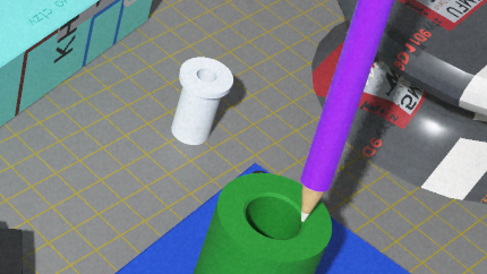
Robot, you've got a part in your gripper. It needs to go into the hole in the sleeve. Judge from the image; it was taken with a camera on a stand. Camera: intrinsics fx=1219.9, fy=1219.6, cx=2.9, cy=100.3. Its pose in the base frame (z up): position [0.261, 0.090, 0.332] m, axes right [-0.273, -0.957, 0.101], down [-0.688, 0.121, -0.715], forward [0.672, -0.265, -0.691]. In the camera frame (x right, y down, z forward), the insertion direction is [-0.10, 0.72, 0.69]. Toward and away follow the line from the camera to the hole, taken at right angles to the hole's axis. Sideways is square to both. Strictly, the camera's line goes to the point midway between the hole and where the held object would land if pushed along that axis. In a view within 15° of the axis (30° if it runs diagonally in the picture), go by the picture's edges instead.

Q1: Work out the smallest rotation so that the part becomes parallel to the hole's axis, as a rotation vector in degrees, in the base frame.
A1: [-5, -11, 0]
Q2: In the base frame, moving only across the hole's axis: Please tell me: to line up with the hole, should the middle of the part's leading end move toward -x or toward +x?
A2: +x
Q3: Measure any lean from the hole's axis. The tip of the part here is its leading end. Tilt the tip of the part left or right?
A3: Left
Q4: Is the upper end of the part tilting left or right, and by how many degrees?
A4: Left, 3 degrees
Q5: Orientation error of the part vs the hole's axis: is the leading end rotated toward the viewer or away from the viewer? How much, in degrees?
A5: Toward, 11°
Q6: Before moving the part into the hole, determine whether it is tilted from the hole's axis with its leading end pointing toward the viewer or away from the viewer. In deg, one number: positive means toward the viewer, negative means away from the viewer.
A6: 11
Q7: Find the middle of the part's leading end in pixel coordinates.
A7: (302, 220)
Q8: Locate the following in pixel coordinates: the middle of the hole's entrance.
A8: (274, 215)
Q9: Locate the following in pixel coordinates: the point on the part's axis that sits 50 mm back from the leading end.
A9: (363, 38)
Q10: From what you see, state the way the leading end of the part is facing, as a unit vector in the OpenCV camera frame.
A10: [-0.13, 0.84, 0.53]
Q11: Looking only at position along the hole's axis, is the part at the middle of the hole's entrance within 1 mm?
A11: Yes
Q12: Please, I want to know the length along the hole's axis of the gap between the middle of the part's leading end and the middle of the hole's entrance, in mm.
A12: 0.2 mm
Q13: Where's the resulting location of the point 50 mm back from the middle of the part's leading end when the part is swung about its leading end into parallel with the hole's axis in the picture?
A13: (367, 65)
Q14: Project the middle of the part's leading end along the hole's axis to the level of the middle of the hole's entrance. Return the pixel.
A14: (302, 221)
